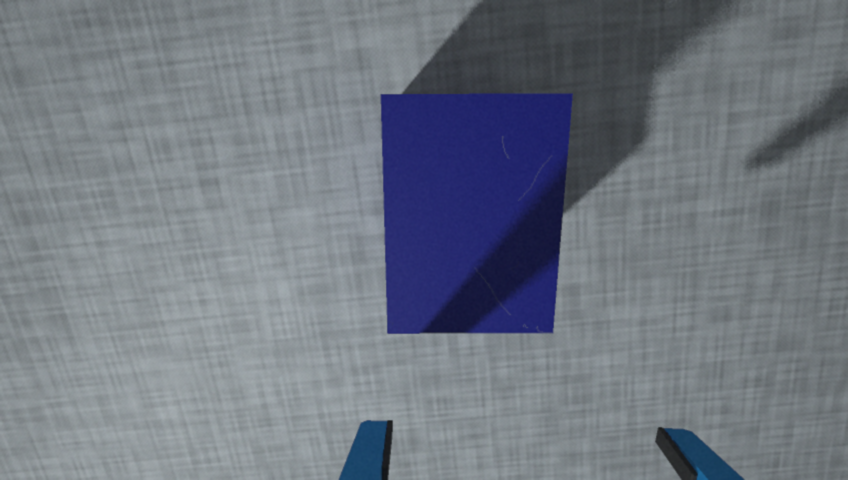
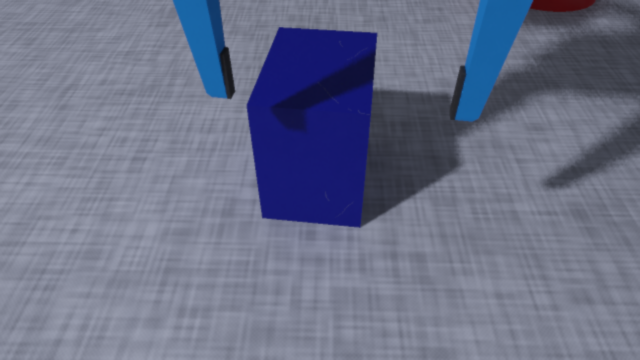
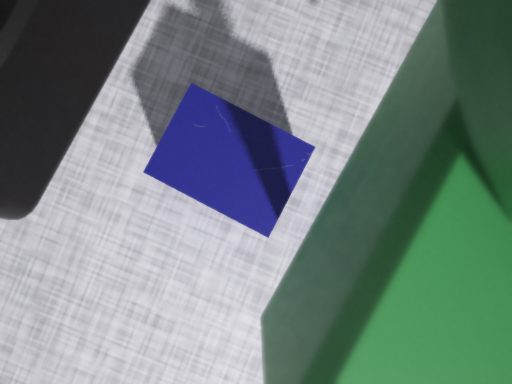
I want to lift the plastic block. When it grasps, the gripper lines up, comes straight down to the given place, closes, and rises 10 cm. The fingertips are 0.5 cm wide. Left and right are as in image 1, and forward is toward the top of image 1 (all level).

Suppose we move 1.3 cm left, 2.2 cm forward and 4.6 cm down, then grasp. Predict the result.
It's held firmly, and lifts cleanly.
